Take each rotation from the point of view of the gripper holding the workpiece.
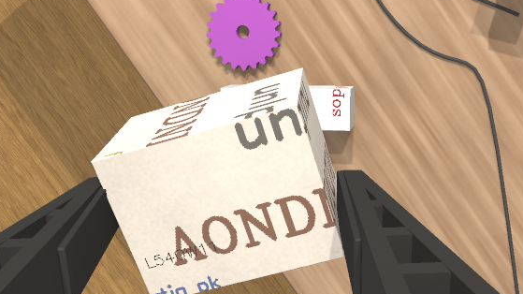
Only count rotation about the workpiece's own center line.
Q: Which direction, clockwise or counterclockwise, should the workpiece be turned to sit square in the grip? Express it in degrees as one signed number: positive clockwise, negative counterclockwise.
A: +16
